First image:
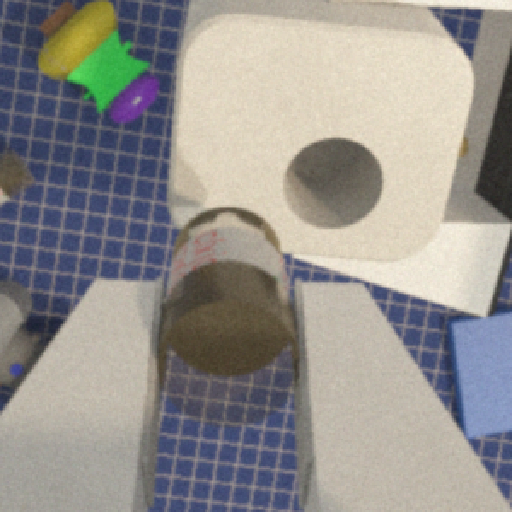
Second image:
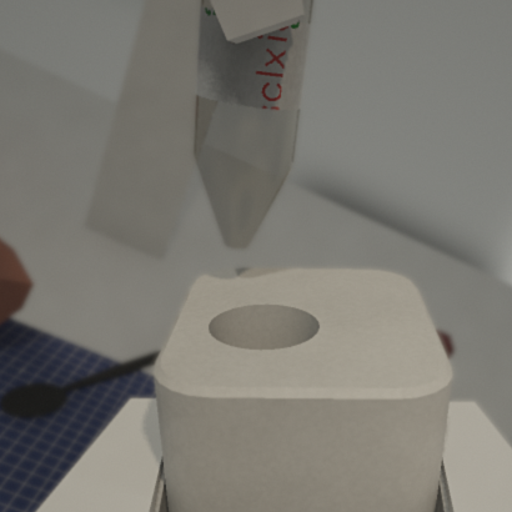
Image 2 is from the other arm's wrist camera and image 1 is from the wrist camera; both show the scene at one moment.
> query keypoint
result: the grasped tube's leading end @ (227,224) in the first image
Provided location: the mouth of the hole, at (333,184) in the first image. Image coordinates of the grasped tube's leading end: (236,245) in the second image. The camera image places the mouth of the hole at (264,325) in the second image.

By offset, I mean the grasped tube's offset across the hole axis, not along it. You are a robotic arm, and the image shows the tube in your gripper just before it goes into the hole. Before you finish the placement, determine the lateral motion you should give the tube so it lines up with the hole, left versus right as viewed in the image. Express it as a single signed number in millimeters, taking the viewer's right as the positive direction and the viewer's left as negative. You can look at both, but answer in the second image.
+3.9 mm

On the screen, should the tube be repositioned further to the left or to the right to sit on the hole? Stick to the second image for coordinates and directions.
It should be repositioned further to the right.

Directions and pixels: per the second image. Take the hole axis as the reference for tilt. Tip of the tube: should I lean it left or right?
Right.

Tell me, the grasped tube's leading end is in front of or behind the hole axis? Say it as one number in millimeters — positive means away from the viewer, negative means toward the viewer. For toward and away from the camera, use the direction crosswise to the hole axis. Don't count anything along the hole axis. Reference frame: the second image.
+16.9
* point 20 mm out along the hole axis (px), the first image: (347,243)
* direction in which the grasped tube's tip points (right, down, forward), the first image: [-0.02, -0.36, 0.93]
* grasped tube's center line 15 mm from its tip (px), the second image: (244,151)
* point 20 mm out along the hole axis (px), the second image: (261,186)
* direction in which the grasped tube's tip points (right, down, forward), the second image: [-0.14, 0.88, 0.45]
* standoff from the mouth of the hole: 6.8 mm
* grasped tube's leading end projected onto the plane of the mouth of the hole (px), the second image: (237,284)
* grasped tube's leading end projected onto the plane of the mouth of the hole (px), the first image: (227,205)

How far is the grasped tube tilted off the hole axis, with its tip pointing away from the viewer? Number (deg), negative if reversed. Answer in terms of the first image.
+7

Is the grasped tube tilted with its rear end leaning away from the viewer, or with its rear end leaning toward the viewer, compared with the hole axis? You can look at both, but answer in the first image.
toward

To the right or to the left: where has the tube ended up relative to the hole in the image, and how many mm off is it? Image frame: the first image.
To the left, 17.3 mm

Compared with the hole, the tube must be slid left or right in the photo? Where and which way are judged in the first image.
Right
